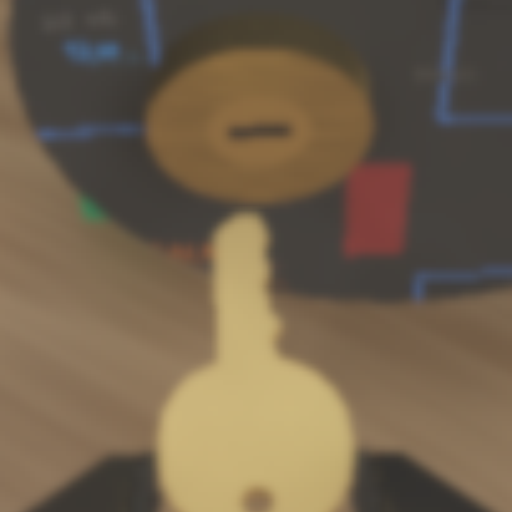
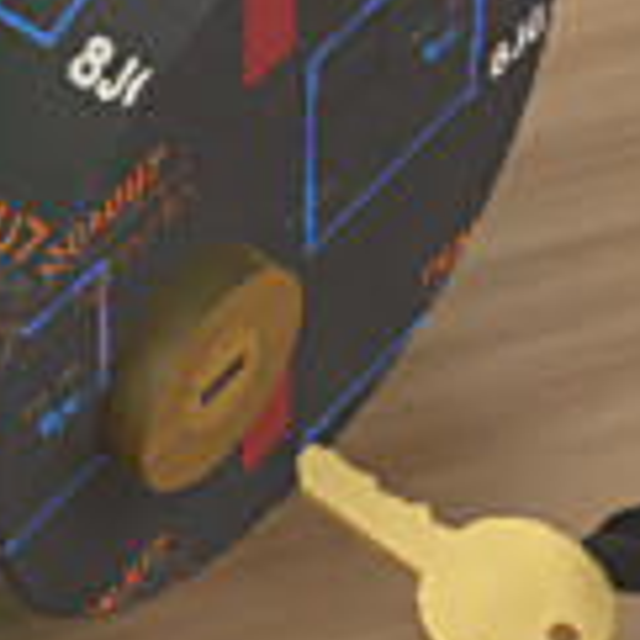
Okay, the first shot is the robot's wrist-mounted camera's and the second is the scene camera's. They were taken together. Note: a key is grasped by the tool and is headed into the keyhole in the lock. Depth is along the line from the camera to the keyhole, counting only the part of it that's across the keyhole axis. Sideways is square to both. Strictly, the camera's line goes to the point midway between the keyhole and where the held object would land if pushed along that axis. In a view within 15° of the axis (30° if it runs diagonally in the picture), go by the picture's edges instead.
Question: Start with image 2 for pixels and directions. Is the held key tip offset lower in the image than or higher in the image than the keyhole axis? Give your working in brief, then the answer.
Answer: Tip at (303, 456), keyhole at (223, 379)
Gap along the axis ≈ 14.6 mm
Pushed straight in, it lands at (213, 399)
Its miss has a component of 22.2 px toward the bottom of the picture
Scale that way ≈ 7.99 px/mm
Offset = 22.2 / 7.99 = 2.8 mm
Answer: lower
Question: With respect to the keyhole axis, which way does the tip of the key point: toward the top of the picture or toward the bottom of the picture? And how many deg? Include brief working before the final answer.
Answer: Tip at (303, 456)
30 mm back along its center line: (493, 594)
If it were straight, that would be at (494, 576)
The difference has a component of 16.1 px toward the bottom of the picture
At about 8.19 px/mm, that's 16.1 / 8.19 = 2.0 mm
Its tail end leans asin(2.0 / 30) = 4° that way, so its tip points toward the top of the picture
Answer: up, 4°
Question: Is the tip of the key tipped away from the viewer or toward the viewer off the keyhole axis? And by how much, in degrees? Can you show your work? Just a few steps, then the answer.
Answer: Tip at (303, 456)
30 mm back along its center line: (493, 594)
If it were straight, that would be at (494, 576)
The difference has a component of 10.3 px away from the viewer
At about 2.63 px/mm, that's 10.3 / 2.63 = 3.9 mm
Its tail end leans asin(3.9 / 30) = 7° that way, so its tip points toward the viewer
Answer: toward, 7°
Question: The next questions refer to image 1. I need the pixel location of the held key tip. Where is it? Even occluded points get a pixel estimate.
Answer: (246, 219)
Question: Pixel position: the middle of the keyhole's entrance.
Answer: (259, 131)
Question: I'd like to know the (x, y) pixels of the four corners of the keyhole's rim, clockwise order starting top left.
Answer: (227, 126), (291, 123), (291, 136), (228, 138)
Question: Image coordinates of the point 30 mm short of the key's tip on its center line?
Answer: (254, 425)
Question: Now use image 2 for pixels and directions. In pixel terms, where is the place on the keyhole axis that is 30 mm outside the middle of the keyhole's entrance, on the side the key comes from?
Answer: (411, 497)
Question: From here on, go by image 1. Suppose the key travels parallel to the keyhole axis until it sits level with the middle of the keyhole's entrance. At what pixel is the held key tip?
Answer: (245, 140)
